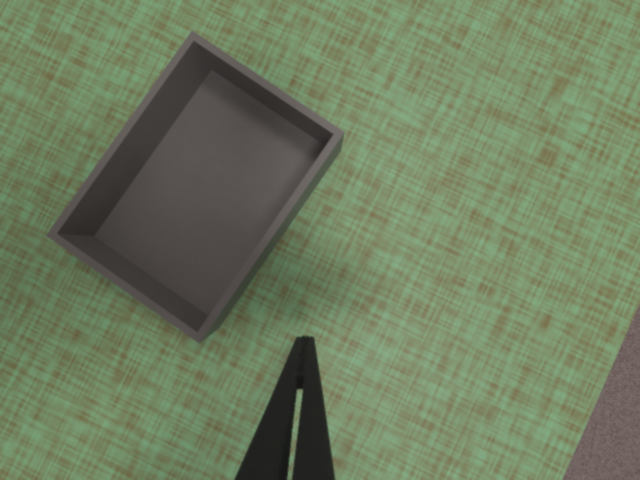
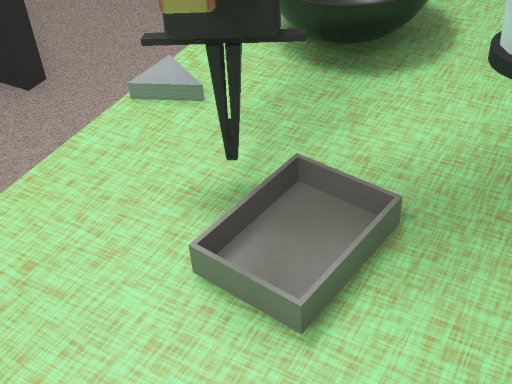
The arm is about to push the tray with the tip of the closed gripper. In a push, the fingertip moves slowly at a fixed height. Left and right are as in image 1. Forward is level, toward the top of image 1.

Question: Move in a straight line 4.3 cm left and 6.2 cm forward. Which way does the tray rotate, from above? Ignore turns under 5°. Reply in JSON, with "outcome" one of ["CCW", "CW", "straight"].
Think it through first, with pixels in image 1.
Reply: The push goes from (305, 341) to (224, 222).
In image 1, it goes mostly up.
The center of mass is at (209, 191). Projected to the push's height, it's at (200, 186).
The push's line passes through the center of mass.
Pushing up, through the center of mass, slides it with almost no turn.
Answer: {"outcome": "straight"}
